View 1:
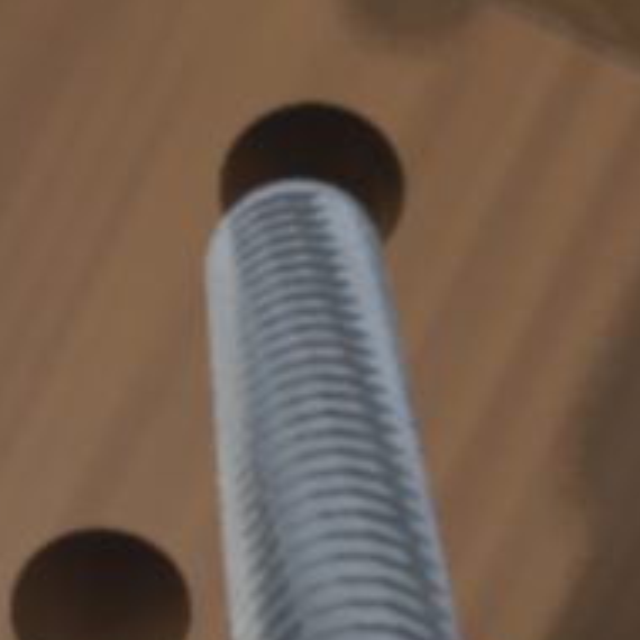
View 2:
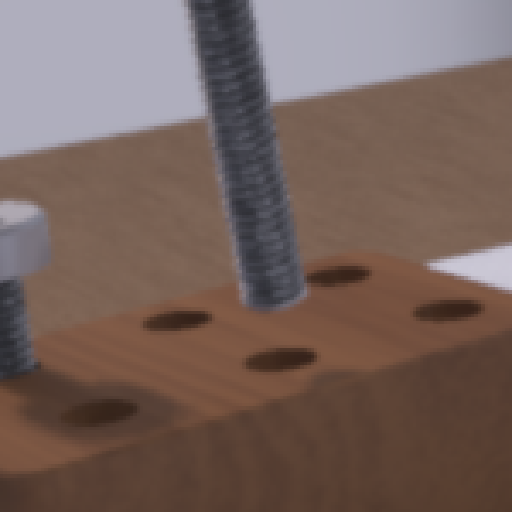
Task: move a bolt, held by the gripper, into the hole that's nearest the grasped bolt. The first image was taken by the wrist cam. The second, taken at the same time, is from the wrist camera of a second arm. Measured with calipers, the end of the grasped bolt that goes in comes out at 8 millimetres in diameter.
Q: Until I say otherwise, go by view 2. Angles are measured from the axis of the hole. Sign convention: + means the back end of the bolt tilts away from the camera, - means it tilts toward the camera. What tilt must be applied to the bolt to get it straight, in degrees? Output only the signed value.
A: +6
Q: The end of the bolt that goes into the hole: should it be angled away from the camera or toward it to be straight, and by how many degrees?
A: Toward the camera, 6°
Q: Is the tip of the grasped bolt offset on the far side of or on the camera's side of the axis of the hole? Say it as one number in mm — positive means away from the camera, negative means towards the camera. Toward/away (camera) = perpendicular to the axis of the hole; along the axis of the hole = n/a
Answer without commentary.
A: 0
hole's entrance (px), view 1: [312, 189]
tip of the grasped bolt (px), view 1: [294, 257]
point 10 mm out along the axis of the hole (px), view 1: [297, 281]
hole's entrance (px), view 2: [280, 359]
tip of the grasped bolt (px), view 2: [275, 298]
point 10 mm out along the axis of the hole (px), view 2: [272, 278]
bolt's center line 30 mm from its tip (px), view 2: [227, 53]
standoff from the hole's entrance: 7 mm
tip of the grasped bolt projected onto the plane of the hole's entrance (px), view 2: [281, 358]
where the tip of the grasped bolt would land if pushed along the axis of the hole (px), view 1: [305, 191]
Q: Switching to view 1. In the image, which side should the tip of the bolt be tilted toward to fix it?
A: Right
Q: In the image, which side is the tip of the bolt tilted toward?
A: Left
